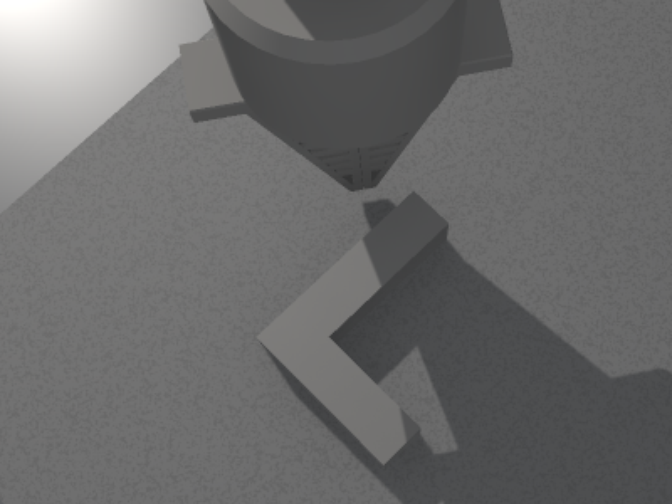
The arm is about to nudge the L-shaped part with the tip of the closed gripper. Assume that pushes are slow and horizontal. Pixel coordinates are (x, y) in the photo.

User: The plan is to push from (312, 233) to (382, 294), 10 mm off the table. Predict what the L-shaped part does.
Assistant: It slides, and turns clockwise by about 25° (seen from above).
